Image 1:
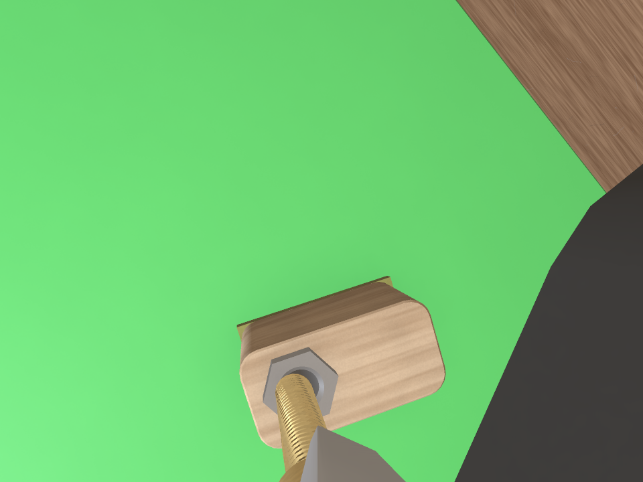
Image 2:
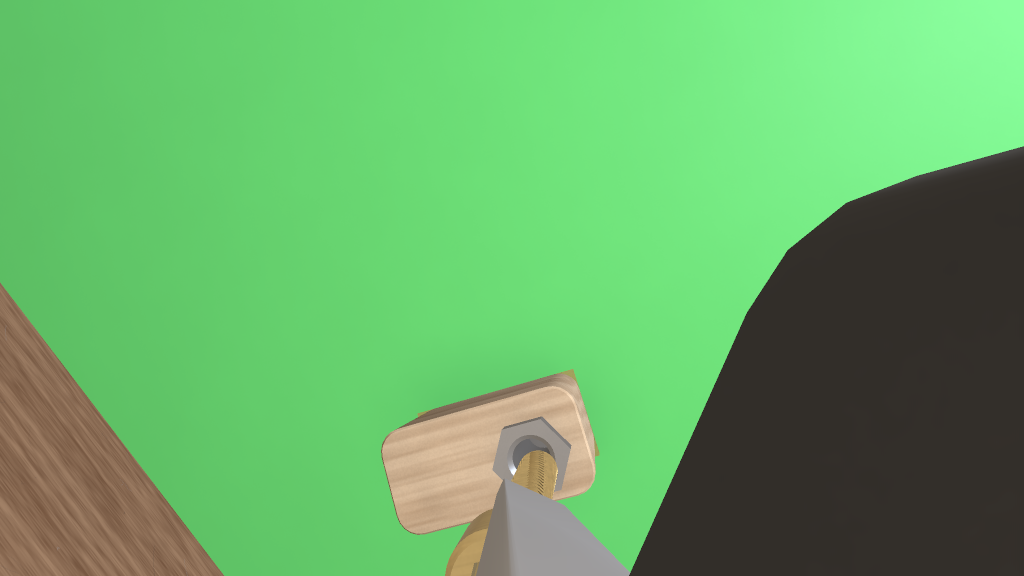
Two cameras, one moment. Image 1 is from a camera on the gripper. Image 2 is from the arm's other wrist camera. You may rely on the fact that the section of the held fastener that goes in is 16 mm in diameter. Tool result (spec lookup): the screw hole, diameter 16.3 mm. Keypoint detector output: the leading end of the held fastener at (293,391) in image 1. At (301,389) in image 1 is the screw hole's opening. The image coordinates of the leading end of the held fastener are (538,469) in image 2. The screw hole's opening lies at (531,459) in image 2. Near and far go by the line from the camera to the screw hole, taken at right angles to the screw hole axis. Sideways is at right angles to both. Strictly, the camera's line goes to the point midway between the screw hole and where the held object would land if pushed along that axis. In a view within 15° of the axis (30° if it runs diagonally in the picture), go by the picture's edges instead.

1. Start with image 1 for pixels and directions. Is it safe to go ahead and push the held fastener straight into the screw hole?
Not yet. Shift the held fastener 3.3 mm right and 2.9 mm farther from the camera. Then push it straight in.
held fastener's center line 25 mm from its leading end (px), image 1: (299,416)
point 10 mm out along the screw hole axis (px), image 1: (303,398)
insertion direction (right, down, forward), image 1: [-0.15, -0.07, 0.99]
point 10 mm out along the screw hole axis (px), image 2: (528,466)
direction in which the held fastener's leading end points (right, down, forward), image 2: [0.15, 0.07, 0.99]
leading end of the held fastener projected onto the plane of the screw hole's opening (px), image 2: (540,464)
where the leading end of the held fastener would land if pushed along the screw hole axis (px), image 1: (292,385)
